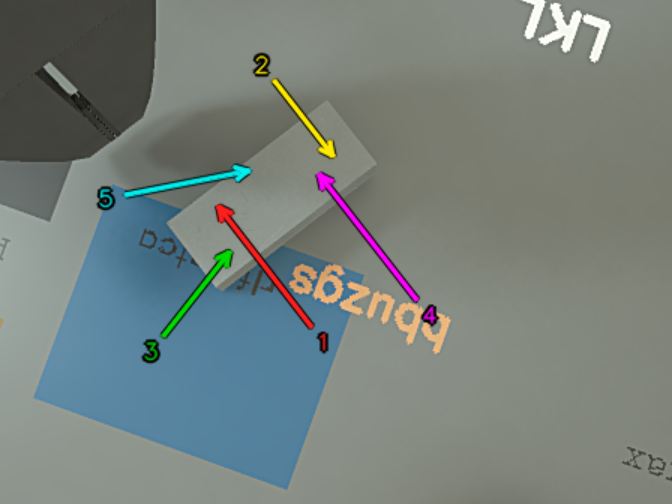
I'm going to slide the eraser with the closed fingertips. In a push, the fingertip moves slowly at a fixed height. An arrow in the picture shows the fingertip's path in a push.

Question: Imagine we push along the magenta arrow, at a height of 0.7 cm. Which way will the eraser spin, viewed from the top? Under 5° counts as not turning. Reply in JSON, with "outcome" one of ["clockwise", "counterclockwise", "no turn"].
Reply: {"outcome": "counterclockwise"}
